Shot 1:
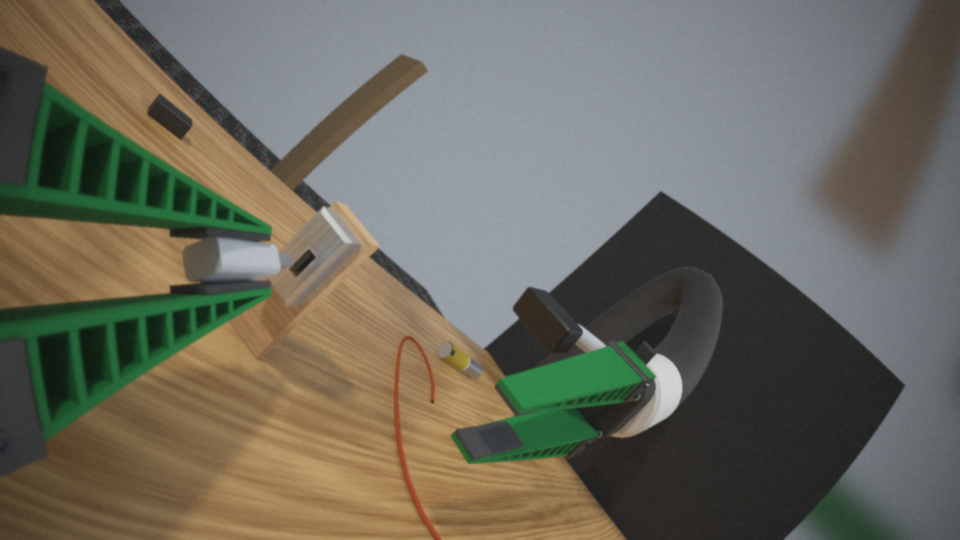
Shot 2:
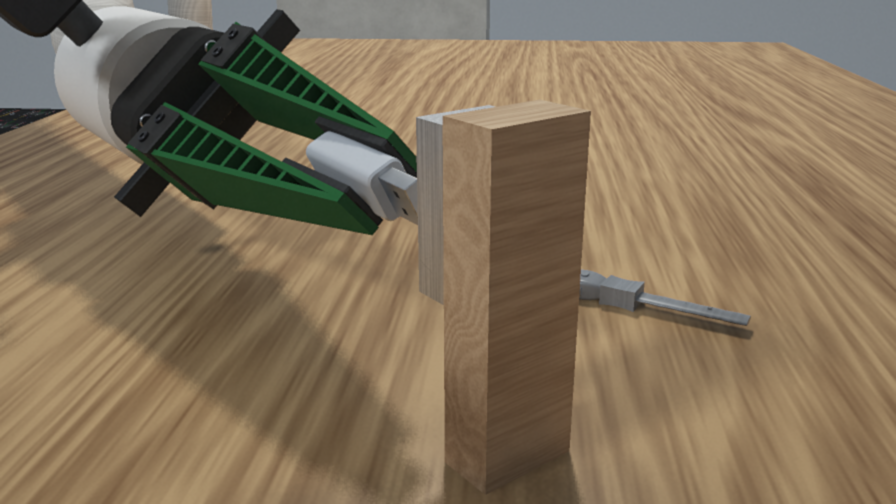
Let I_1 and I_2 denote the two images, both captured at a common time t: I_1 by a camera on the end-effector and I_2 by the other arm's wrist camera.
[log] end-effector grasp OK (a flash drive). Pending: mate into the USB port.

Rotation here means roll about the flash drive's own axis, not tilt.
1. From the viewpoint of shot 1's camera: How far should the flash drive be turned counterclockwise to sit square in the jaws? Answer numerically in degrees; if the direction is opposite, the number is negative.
-15
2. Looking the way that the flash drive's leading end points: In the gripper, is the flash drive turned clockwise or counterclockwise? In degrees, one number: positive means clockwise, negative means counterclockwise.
-15
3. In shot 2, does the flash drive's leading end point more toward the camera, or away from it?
Toward
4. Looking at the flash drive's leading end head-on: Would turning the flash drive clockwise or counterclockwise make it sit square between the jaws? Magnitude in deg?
Counterclockwise, 15°
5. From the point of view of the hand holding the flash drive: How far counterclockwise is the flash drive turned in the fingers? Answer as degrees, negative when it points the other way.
15
